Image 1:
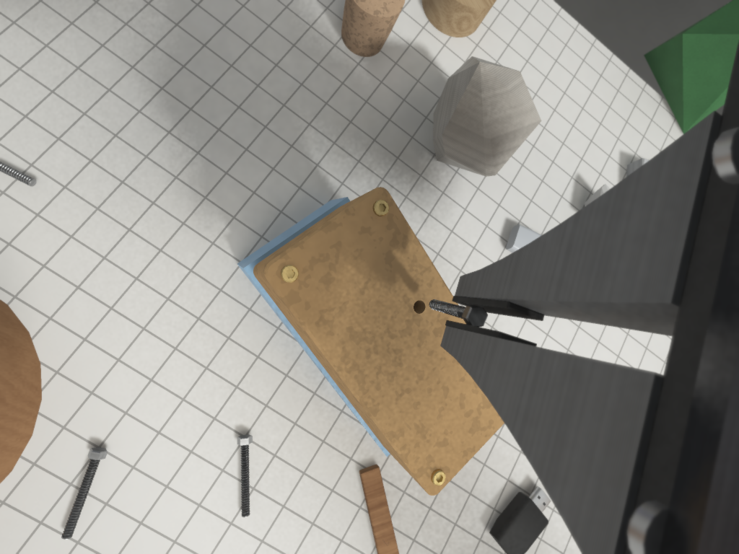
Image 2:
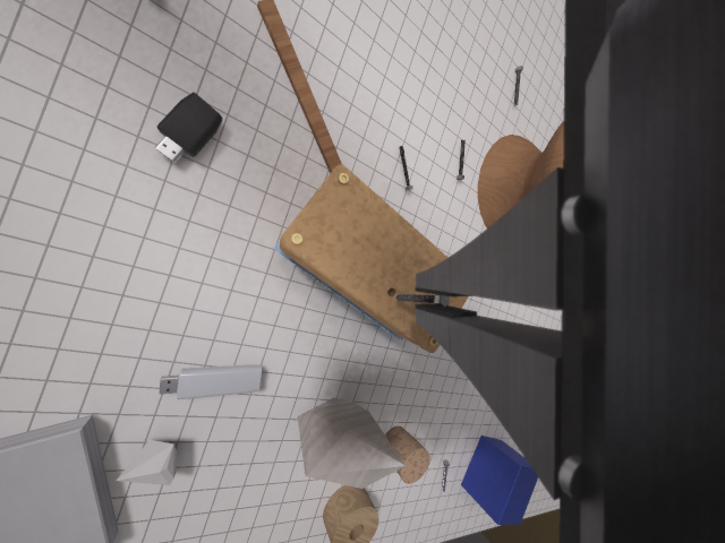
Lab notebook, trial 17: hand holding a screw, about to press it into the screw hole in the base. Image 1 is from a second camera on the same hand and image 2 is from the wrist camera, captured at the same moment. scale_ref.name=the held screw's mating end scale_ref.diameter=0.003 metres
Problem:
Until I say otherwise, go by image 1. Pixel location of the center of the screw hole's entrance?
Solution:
[419, 307]

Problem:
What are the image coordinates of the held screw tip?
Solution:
[433, 304]

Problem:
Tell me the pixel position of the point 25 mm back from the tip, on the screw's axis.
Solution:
[474, 315]

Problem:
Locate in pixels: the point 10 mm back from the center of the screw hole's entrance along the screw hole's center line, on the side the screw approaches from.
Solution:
[436, 310]

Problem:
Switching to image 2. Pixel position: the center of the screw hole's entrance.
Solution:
[391, 292]

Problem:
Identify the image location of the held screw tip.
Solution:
[398, 297]

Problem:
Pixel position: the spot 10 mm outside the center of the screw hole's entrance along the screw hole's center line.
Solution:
[401, 294]

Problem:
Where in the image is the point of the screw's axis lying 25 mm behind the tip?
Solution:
[441, 299]

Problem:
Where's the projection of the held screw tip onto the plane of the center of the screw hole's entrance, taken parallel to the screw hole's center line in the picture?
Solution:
[391, 295]

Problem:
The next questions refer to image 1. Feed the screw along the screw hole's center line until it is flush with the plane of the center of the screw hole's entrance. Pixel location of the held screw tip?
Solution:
[421, 302]

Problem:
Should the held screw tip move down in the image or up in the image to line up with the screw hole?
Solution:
down

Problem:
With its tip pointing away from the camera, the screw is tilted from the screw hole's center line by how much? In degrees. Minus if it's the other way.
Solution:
10

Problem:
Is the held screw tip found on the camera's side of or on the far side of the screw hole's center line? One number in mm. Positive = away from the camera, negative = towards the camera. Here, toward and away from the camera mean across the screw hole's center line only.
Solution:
0.3

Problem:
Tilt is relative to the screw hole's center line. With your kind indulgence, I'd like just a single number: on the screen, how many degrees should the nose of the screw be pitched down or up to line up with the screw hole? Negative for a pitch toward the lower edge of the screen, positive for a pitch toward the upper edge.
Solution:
-3°

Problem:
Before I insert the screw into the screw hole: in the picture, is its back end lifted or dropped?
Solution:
Dropped
